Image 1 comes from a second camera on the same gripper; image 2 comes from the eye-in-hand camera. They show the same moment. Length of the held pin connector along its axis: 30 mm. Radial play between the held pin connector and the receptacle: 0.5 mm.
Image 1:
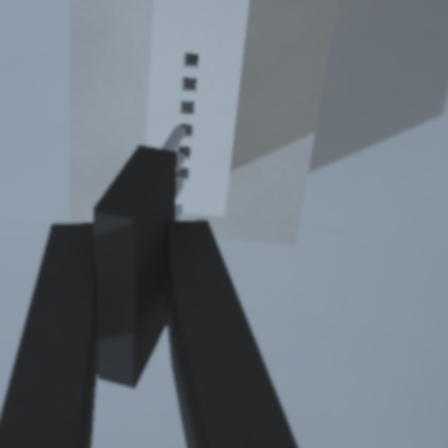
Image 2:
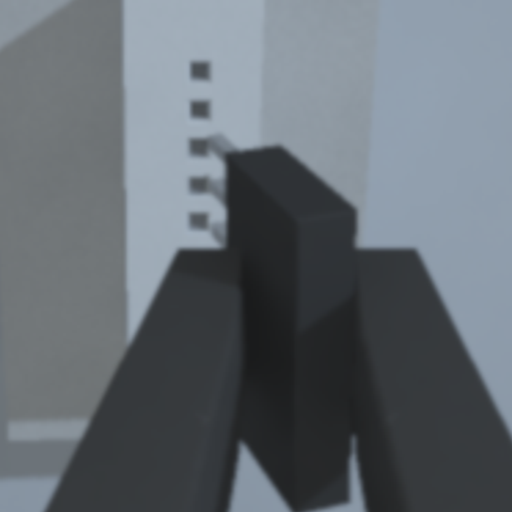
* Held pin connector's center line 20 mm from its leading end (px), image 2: (284, 324)
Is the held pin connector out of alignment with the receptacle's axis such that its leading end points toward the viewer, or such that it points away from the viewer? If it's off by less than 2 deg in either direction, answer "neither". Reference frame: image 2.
Toward
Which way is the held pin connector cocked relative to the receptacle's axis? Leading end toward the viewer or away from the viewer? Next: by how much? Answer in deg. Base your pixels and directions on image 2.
Toward, 3 deg
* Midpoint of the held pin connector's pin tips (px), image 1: (178, 195)
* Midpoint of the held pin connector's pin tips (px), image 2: (217, 249)
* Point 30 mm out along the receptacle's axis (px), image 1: (178, 204)
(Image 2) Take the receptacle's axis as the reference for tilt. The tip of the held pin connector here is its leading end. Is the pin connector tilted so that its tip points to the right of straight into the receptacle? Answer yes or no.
no
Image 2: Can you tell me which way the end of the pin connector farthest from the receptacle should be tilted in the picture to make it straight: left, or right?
Left
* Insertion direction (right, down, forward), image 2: [-0.14, -0.44, 0.89]
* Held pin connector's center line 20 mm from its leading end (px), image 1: (138, 263)
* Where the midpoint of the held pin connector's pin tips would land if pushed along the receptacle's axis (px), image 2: (199, 166)
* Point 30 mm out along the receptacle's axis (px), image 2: (218, 261)
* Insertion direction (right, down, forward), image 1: [0.12, -0.52, 0.85]
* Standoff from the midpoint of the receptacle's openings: 27.0 mm
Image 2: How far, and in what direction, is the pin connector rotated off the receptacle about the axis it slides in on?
2 degrees counterclockwise
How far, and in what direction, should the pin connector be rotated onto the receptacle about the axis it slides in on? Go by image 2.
2 degrees clockwise
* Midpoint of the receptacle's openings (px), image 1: (187, 119)
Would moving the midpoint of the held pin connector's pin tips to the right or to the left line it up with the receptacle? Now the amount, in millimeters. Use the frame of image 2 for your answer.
Left, 0.2 mm
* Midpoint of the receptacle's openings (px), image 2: (198, 168)
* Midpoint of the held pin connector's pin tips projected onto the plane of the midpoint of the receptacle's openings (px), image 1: (186, 119)
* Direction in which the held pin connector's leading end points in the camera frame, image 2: [-0.38, -0.42, 0.83]
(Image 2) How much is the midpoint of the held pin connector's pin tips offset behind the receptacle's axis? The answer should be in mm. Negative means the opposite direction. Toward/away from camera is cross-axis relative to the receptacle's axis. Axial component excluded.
-0.1
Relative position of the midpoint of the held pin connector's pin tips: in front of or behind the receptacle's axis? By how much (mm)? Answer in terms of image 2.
In front, 0.1 mm
